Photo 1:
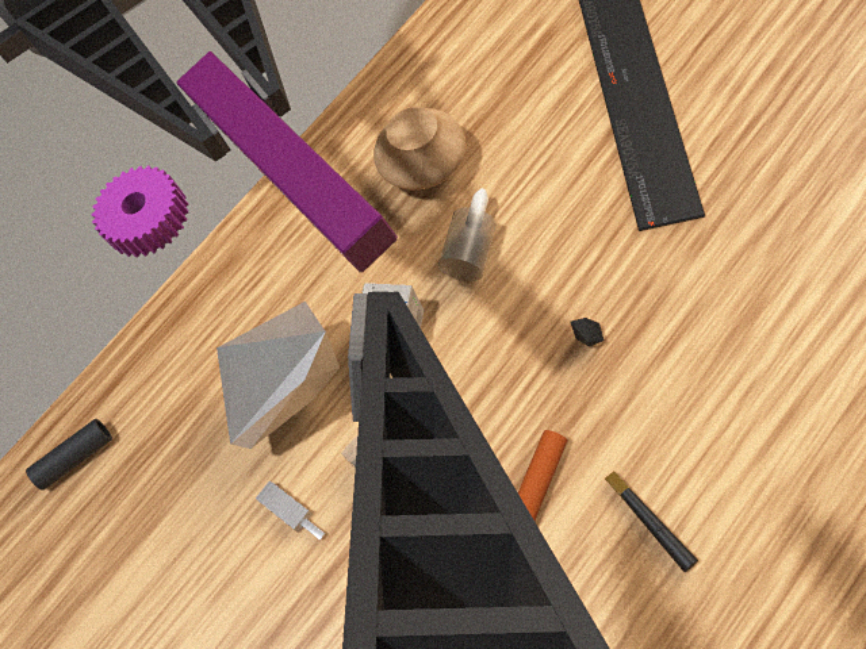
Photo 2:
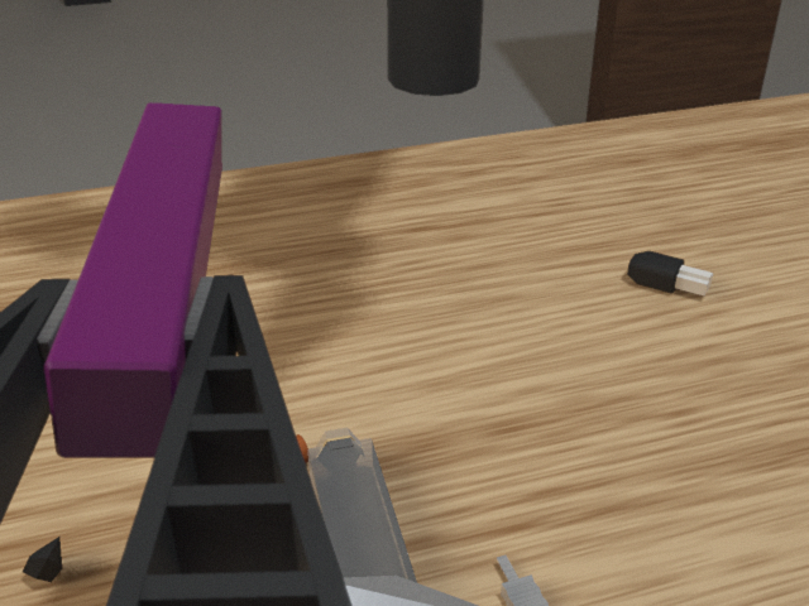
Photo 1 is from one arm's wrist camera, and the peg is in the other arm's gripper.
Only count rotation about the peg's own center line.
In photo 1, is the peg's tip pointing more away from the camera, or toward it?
toward
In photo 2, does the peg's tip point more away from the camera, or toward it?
away
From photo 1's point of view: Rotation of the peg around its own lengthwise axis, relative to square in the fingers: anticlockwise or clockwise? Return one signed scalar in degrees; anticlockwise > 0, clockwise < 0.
6
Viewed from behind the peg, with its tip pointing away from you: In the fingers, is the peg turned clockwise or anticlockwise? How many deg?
clockwise, 6°
